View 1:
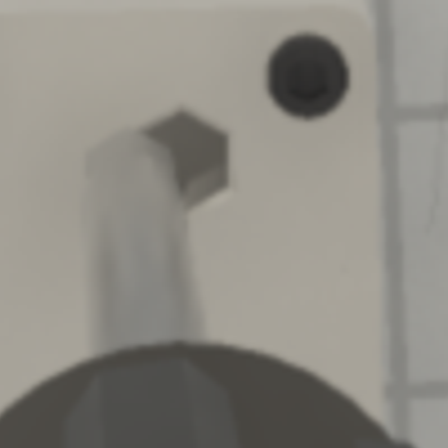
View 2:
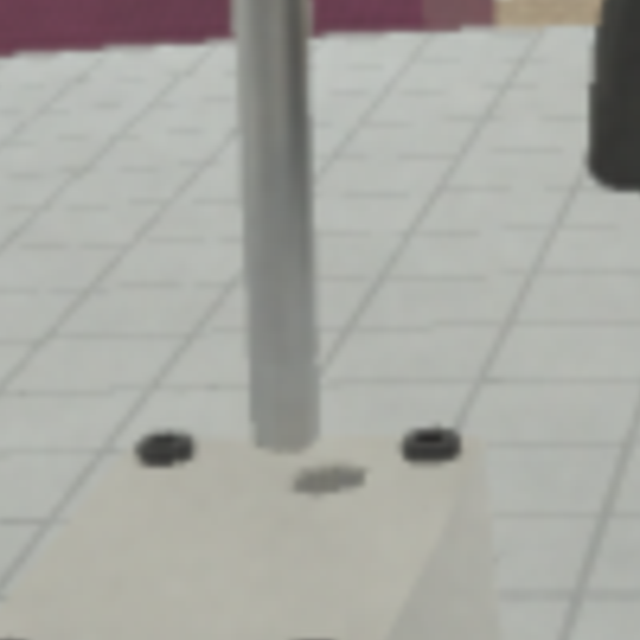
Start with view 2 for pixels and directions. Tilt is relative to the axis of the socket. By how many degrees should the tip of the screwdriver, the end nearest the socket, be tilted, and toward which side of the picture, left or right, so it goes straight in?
4° to the right
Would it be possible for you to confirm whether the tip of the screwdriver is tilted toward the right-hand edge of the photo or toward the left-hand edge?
It is tilted toward the left-hand edge.
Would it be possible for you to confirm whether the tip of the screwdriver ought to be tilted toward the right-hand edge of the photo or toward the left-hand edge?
It ought to be tilted toward the right-hand edge.
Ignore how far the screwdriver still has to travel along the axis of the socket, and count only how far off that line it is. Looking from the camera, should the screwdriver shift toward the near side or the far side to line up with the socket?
Near side
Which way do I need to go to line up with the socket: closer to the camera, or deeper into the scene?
Closer to the camera.
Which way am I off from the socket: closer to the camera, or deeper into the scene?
Deeper into the scene.
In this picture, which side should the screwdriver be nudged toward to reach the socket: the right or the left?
It should be nudged toward the right.
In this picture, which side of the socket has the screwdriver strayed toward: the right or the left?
It has strayed toward the left.
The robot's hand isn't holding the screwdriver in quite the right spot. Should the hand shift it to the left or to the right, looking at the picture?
It should shift it to the right.
